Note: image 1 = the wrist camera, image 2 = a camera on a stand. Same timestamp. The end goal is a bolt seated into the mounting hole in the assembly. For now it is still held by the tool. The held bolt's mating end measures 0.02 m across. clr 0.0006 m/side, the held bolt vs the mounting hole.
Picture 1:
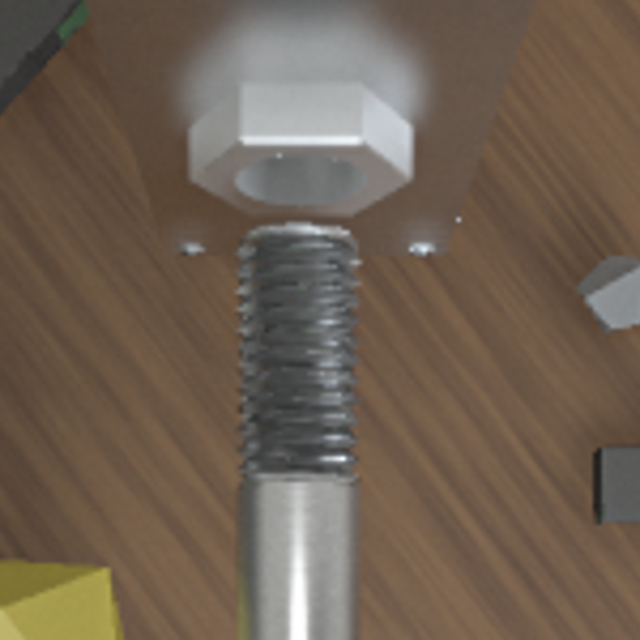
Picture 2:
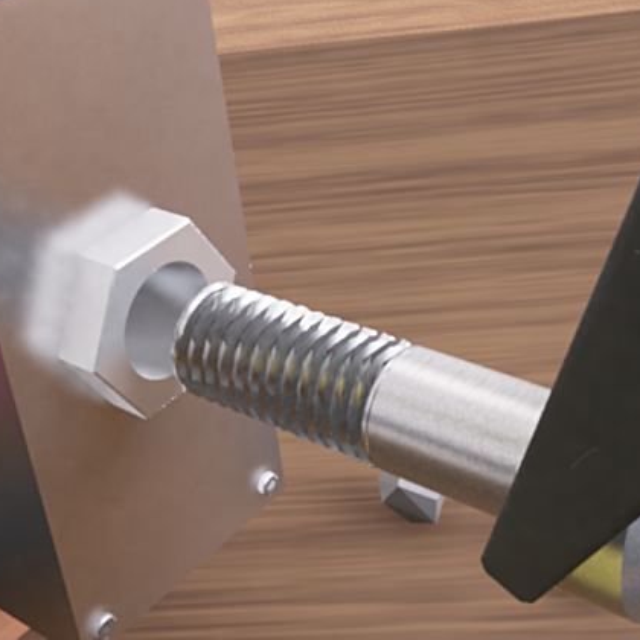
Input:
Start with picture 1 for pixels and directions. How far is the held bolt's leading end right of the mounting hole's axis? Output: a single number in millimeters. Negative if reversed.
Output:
-0.5
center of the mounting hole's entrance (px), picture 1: (301, 181)
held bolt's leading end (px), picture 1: (298, 242)
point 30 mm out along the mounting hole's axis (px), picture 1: (301, 366)
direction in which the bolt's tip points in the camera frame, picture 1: [0.00, -1.00, 0.06]
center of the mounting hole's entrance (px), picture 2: (168, 320)
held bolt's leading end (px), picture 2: (209, 337)
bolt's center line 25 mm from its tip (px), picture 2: (327, 380)
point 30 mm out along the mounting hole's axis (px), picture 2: (304, 371)
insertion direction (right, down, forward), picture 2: [-0.74, -0.25, 0.62]
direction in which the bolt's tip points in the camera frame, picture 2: [-0.74, -0.24, 0.62]
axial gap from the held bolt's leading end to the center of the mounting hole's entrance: 10.0 mm
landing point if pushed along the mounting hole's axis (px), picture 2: (166, 321)
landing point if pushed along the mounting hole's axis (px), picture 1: (298, 181)
